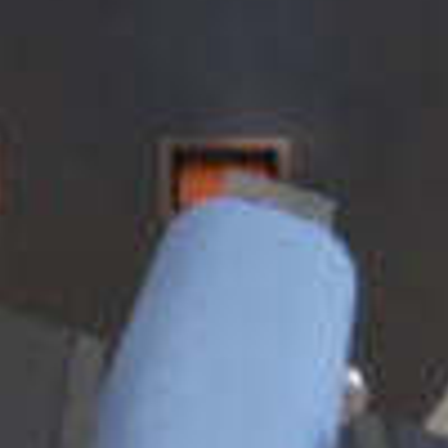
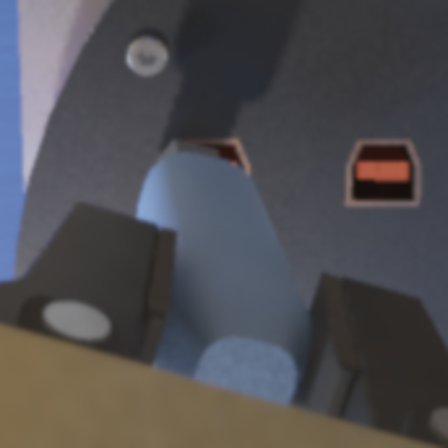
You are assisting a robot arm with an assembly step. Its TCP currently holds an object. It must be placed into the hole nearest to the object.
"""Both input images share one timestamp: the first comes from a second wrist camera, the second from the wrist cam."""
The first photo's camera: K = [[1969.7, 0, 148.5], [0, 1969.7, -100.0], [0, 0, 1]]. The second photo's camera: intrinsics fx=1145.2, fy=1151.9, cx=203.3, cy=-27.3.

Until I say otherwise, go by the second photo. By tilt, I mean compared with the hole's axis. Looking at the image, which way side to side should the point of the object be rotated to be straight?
Right

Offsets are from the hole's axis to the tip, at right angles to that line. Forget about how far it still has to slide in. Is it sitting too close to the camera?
Yes

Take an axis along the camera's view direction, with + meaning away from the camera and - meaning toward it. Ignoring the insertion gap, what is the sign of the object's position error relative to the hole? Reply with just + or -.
-

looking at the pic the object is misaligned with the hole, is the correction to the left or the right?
to the right

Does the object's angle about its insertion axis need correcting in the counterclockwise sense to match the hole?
Yes.

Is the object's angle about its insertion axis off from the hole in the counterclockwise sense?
No.
